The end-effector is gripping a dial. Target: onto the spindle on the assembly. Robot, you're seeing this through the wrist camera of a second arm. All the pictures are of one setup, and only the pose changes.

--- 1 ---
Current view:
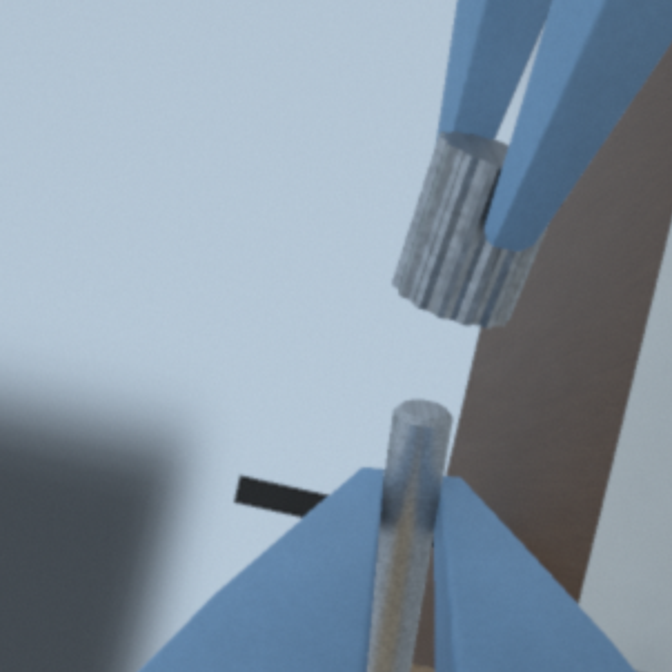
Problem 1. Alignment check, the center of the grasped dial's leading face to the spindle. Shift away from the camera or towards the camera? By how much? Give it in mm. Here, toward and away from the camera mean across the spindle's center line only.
2.0 mm towards

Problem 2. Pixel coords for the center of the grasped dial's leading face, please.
[450, 299]

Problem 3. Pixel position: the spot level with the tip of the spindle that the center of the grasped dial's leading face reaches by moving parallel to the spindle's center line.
[434, 404]

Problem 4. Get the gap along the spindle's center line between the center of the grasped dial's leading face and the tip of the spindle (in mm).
13.5

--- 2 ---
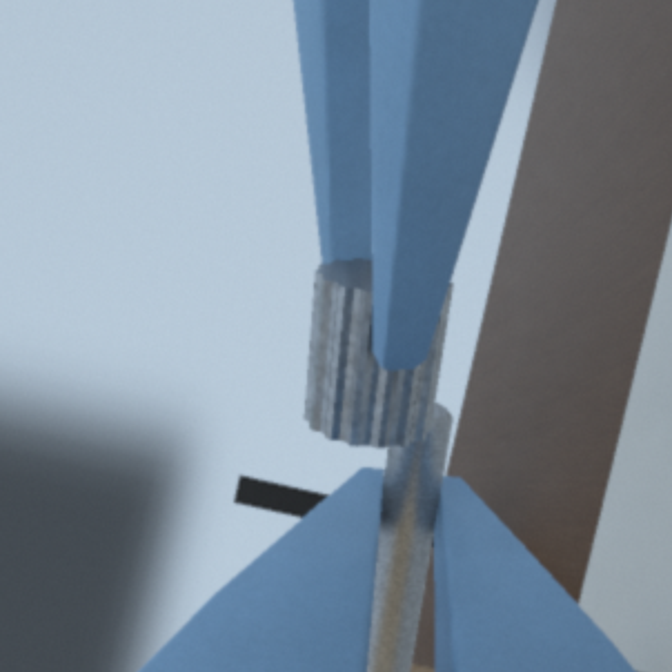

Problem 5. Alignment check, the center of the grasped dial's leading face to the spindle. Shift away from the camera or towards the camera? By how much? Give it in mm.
9.5 mm away

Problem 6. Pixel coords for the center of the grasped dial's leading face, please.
[367, 421]

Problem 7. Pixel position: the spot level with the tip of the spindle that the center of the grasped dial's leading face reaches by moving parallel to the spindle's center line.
[366, 431]

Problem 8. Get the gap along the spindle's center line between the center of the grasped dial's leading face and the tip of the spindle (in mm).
1.3
